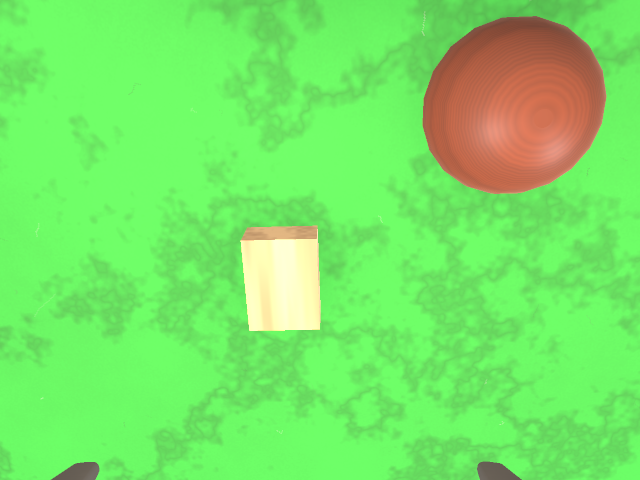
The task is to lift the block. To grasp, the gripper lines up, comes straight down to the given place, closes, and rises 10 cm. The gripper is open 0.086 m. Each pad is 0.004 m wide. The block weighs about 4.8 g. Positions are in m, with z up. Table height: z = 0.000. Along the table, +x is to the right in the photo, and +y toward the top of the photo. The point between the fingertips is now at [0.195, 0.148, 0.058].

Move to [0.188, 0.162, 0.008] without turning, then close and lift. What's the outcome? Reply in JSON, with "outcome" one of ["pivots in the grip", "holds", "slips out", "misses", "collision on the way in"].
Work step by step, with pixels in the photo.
Open fingertips: [143, 308] and [415, 306]
Their height above the table: 0.008 m
Way in: clear.
The fingers overlap it by 0.003 m from their tips.
Width at the pads: 0.021 m
Once gripped, the pads press on it head-on.
Weight: about 4.8 g
Center of mass: [283, 278], 0.009 m horizontally from the middle of where it's gripped
The pads can hold that.
Answer: {"outcome": "holds"}
